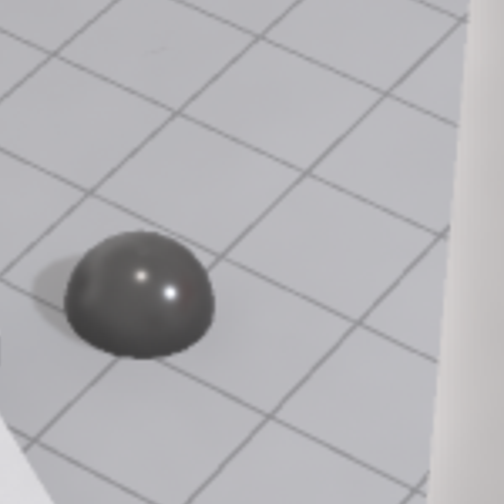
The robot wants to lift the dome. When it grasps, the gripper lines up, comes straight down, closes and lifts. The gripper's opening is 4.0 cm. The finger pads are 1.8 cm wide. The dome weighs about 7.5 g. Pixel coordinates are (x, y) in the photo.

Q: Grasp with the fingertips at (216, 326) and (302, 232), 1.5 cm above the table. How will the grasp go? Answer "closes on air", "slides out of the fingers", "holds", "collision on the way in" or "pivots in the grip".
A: closes on air
